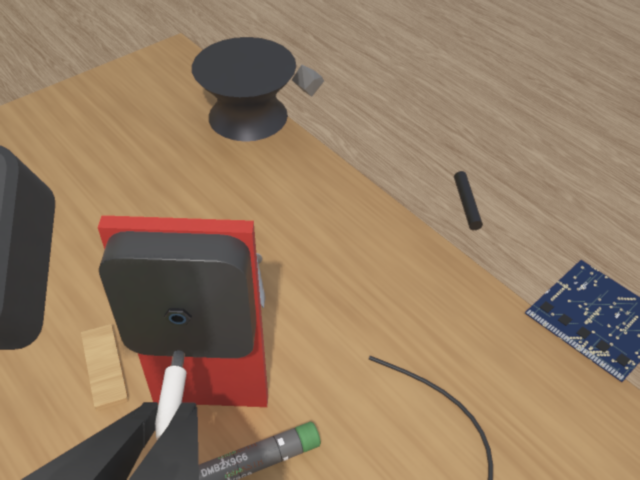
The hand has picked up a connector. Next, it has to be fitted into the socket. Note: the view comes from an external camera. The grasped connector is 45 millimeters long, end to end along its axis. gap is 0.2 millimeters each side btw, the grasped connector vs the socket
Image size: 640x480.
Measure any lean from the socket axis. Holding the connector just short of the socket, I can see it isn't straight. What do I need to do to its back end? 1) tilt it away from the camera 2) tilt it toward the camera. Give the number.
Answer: 1

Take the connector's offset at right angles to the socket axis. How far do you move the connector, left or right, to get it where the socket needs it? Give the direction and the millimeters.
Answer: 4 mm left

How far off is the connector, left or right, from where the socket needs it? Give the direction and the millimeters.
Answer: 4 mm right

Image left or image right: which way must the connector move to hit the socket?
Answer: Image left

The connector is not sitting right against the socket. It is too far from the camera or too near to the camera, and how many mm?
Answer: Too far from the camera, by 15 mm.
